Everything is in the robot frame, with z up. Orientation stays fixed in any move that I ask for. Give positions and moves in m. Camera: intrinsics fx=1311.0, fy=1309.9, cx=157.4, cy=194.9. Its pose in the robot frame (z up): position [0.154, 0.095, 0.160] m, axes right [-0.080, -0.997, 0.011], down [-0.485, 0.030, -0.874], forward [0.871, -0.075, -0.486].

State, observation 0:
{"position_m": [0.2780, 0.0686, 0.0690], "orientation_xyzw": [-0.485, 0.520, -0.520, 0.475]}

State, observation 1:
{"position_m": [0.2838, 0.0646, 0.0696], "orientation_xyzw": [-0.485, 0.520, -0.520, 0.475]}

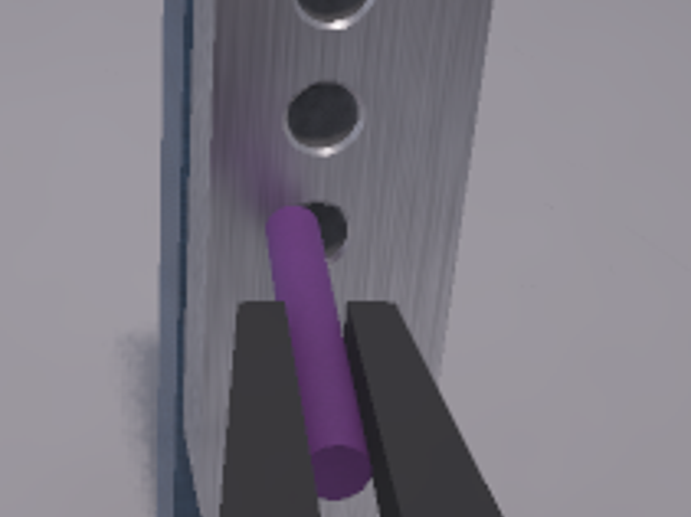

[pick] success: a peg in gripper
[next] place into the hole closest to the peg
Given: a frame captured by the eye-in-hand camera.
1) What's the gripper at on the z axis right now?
0.0696
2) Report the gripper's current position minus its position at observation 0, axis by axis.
[0.0058, -0.0040, 0.0006]
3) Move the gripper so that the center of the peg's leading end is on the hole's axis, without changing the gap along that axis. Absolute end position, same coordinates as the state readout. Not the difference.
[0.2839, 0.0611, 0.0680]
